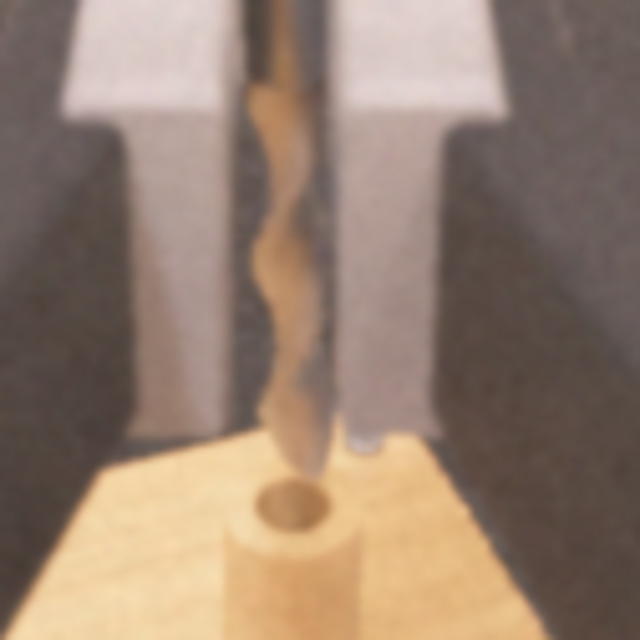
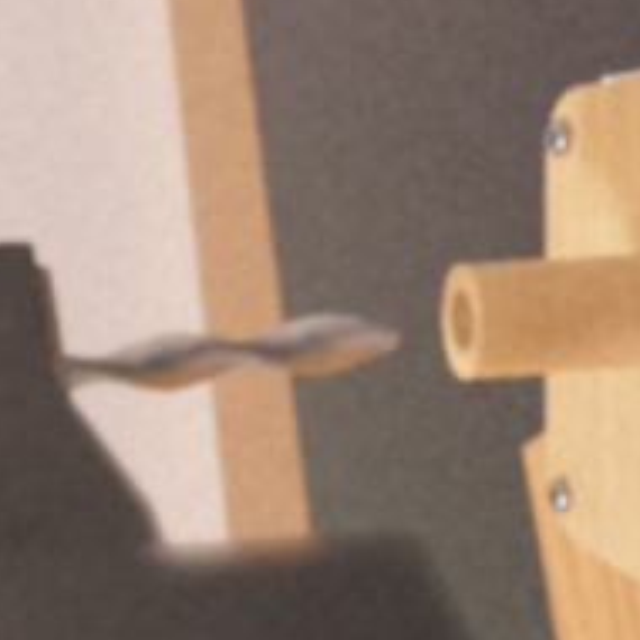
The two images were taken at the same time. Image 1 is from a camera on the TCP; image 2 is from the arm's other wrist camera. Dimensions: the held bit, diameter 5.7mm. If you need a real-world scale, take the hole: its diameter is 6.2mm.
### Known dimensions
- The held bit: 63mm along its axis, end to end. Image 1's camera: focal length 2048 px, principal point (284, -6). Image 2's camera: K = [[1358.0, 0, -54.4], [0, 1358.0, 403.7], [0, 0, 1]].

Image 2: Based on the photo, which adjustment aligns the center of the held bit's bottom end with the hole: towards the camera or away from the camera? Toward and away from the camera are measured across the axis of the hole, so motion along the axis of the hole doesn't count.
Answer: away
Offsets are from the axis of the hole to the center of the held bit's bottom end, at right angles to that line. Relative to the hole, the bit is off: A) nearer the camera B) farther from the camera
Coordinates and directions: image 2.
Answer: A
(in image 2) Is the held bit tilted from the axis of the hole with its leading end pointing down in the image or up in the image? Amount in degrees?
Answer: up, 2.5°
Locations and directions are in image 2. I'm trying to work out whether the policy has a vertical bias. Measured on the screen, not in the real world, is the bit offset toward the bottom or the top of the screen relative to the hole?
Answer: Bottom
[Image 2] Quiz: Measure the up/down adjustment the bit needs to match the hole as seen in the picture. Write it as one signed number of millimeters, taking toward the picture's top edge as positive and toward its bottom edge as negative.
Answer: +1 mm
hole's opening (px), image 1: (292, 505)
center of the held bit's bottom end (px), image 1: (299, 456)
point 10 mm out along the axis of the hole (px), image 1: (293, 407)
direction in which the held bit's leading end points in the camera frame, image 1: [0.03, 0.85, 0.53]
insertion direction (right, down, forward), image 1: [0.00, 0.87, 0.49]
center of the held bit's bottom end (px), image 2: (389, 338)
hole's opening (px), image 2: (461, 321)
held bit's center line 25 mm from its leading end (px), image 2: (129, 366)
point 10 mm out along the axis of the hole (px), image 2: (358, 328)
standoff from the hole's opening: 8 mm
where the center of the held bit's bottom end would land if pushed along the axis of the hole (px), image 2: (473, 332)
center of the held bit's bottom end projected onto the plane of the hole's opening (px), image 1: (298, 535)
